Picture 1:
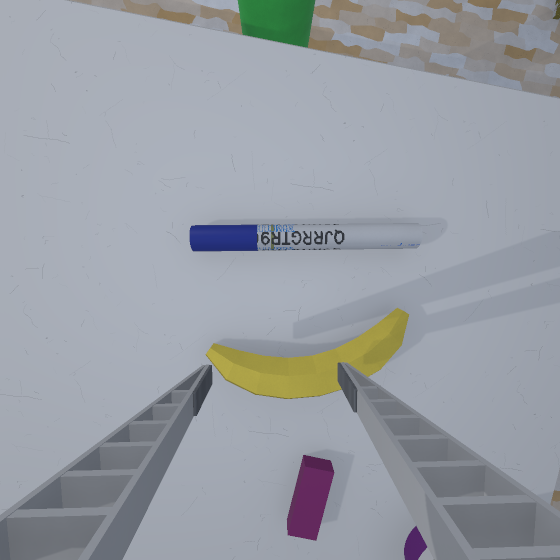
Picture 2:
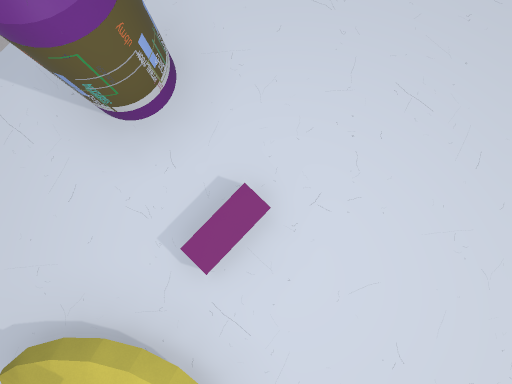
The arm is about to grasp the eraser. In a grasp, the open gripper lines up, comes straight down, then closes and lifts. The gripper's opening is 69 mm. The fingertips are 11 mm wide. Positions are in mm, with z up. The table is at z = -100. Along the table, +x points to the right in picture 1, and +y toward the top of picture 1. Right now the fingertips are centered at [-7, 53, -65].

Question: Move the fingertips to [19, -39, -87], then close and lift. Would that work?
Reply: No.
